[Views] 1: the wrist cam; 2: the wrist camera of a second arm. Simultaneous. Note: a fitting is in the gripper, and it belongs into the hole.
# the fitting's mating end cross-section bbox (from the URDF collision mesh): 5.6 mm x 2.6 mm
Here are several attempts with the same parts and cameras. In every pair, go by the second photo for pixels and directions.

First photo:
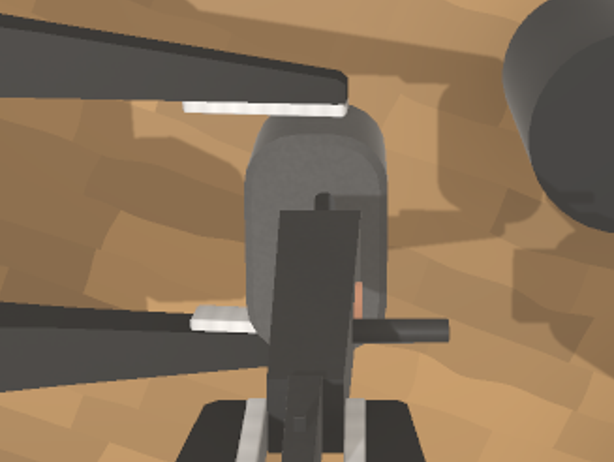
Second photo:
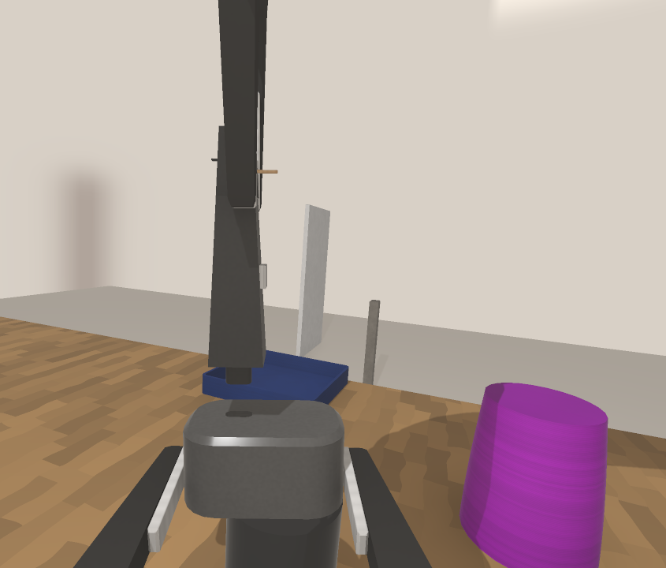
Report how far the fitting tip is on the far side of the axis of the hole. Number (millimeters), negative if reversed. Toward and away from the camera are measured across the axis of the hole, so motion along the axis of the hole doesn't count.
0
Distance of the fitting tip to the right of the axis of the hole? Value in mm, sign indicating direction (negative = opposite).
0
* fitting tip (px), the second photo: (238,382)
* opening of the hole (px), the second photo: (239,414)
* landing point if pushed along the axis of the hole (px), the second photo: (239,414)

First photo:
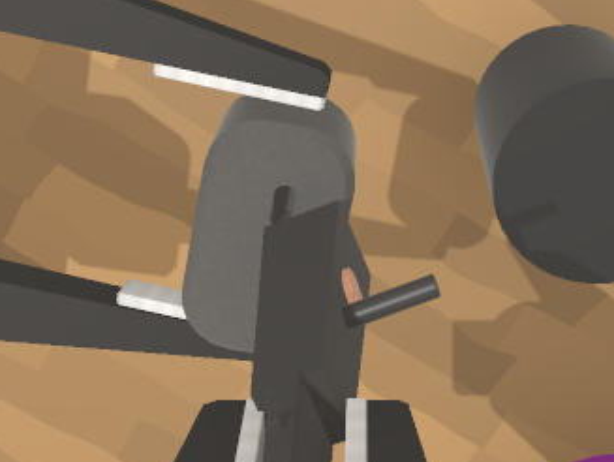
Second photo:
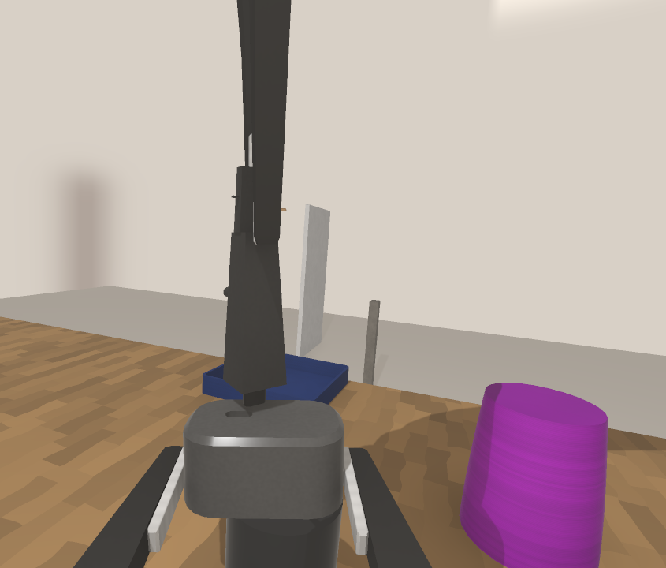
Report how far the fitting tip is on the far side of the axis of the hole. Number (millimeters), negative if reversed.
5
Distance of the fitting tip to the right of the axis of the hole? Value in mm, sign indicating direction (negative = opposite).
3
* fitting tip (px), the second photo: (254,403)
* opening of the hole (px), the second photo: (239,414)
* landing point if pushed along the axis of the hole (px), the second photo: (254,403)
